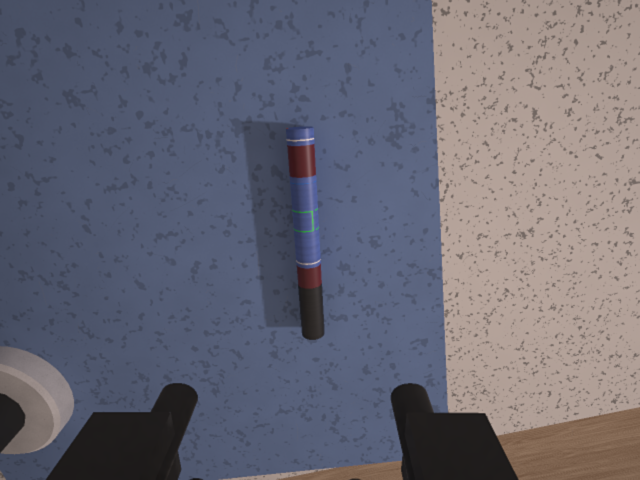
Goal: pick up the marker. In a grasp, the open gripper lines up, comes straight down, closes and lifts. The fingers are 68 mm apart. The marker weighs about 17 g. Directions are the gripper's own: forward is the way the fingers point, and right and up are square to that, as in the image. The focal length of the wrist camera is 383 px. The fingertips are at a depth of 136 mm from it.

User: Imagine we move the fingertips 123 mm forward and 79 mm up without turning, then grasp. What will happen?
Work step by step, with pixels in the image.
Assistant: Open fingertips: (246, 129) and (363, 129)
Their height above the table: 7 mm
Way in: clear.
The fingers overlap it by 9 mm from their tips.
Width at the pads: 15 mm
Once gripped, the pads press on it head-on.
Weight: about 17 g
Center of mass: (307, 241), 68 mm horizontally from the middle of where it's gripped
The pads can hold that.
Answer: It's held firmly, and lifts cleanly.

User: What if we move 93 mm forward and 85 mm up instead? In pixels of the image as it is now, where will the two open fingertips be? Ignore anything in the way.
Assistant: (234, 124) and (370, 124)

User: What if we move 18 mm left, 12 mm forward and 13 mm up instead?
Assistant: (154, 344) and (337, 345)
